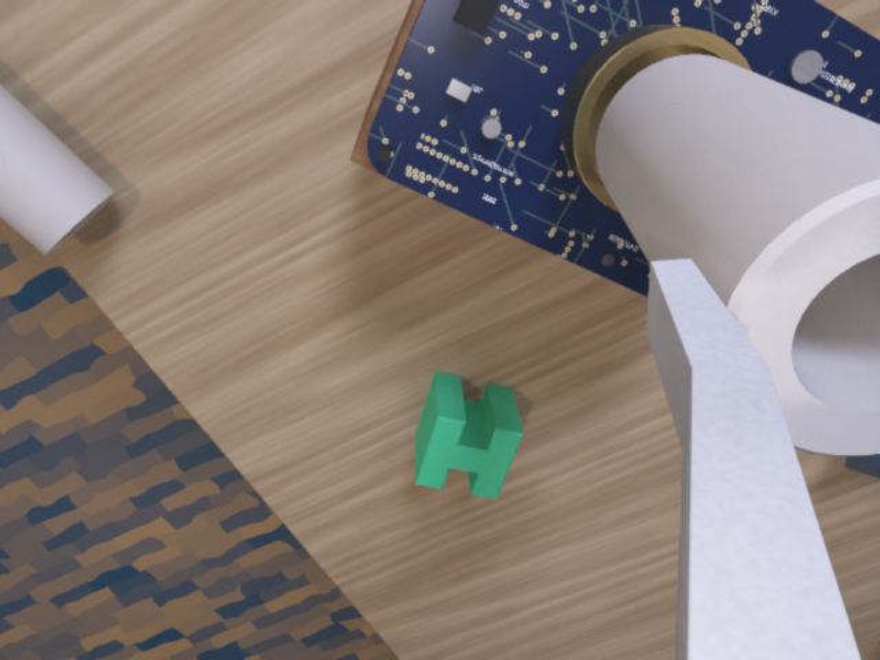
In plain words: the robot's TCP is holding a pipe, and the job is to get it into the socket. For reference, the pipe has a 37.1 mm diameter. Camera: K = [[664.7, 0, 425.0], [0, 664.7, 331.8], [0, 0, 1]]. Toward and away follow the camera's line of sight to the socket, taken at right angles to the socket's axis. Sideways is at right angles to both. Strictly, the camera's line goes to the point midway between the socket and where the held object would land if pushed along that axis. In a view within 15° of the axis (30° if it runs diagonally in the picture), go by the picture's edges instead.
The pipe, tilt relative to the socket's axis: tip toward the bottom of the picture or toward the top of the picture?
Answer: Up
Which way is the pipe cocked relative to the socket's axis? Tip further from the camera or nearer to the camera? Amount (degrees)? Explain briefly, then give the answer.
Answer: Tip at (678, 141)
50 mm back along its center line: (762, 217)
If it were straight, that would be at (789, 208)
The difference has a component of 15.6 px nearer to the camera
At about 5.47 px/mm, that's 15.6 / 5.47 = 2.9 mm
Its tail end leans asin(2.9 / 50) = 3° that way, so its tip points further from the camera
Answer: Further, 3°
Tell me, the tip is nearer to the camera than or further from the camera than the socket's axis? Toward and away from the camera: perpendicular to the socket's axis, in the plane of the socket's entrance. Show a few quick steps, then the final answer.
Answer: Tip at (678, 141), socket at (666, 129)
Gap along the axis ≈ 14.3 mm
Pushed straight in, it lands at (657, 129)
Its miss has a component of 7.2 px nearer to the camera
Scale that way ≈ 3.78 px/mm
Offset = 7.2 / 3.78 = 1.9 mm
Answer: Nearer
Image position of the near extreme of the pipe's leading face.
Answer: (610, 101)
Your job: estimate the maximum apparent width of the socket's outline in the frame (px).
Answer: 173 px
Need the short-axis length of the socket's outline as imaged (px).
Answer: 145 px
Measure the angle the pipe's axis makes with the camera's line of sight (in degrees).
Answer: 21°
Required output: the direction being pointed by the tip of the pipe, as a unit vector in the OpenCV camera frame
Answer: [0.06, -0.49, 0.87]
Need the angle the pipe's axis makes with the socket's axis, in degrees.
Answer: 5°
